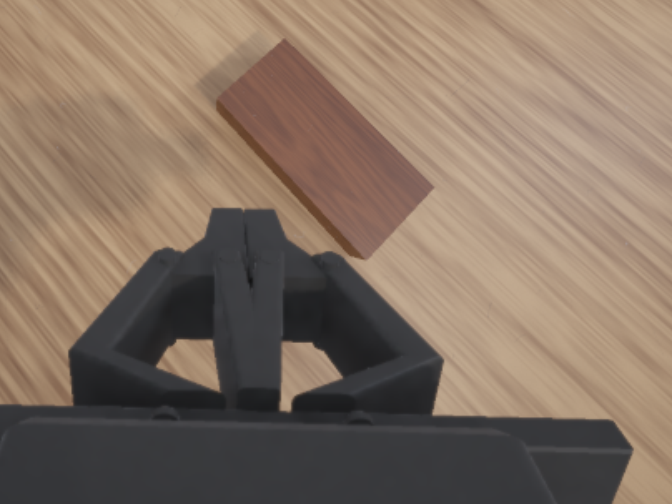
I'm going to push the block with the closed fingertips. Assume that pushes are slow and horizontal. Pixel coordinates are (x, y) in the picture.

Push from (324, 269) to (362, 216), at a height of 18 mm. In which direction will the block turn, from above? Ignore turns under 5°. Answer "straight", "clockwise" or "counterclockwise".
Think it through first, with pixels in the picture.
In the picture, it goes mostly up.
The center of mass is at (316, 145).
The push's line passes right of the center of mass.
Pushing up, right of the center of mass, turns it counterclockwise.
Answer: counterclockwise
